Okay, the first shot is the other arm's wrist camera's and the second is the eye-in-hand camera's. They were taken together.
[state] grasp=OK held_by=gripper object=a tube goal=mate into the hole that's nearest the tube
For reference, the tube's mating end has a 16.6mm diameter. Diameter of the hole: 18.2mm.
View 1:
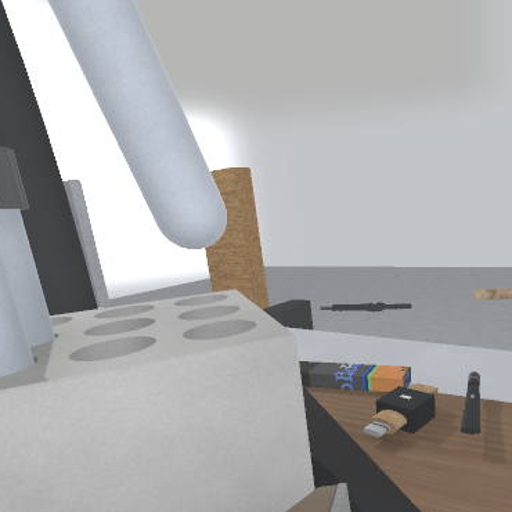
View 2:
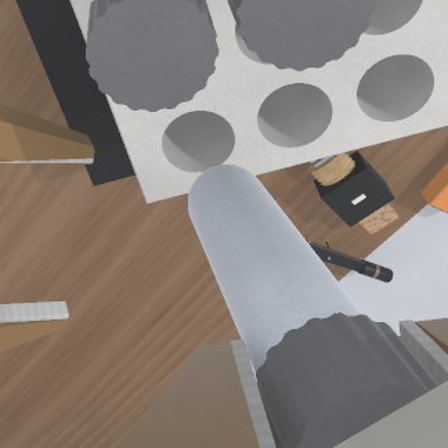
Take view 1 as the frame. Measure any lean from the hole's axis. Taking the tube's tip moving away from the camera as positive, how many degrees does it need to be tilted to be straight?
7°

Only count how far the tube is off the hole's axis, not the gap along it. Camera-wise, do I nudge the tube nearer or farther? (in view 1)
nearer

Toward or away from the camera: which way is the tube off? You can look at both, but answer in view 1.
Away from the camera

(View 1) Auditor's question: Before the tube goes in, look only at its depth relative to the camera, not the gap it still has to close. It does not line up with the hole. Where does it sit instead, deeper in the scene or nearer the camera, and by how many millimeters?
Deeper in the scene, 2.5 mm

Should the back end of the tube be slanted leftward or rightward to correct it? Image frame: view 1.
It should be slanted rightward.

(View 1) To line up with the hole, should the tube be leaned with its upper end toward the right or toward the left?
Its upper end should be leaned toward the right.

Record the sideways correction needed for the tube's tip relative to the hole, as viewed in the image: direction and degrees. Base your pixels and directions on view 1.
Left, 15°
